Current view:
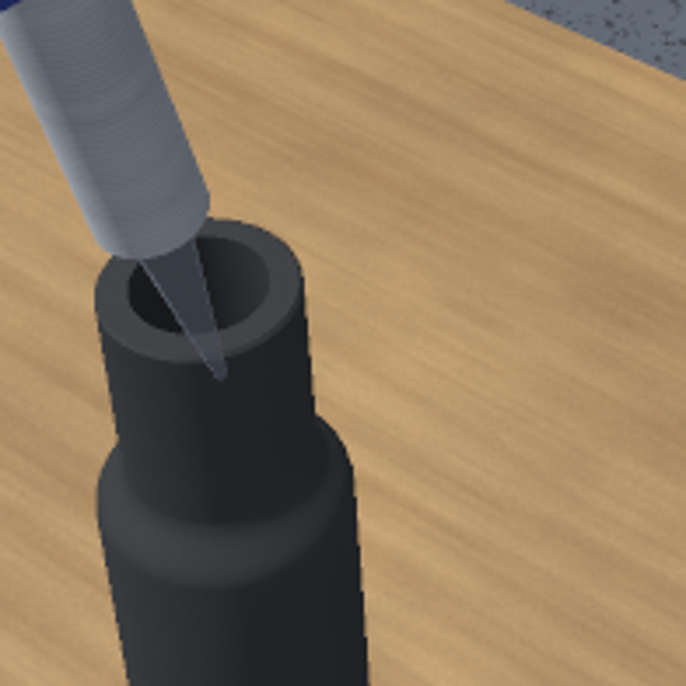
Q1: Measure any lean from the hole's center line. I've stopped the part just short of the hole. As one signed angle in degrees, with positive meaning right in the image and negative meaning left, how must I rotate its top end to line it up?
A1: 10°
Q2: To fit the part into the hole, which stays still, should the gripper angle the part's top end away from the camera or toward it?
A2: Angle the top end 6 degrees away from the camera.
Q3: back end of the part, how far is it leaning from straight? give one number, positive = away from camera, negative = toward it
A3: -6°
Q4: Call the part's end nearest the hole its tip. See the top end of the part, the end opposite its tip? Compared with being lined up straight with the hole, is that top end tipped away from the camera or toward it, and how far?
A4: Toward the camera, 6 degrees.
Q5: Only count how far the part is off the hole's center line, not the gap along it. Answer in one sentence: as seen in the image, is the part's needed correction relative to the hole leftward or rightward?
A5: Its needed correction is leftward.
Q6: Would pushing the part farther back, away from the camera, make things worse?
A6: No
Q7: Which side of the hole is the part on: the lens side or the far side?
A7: the lens side
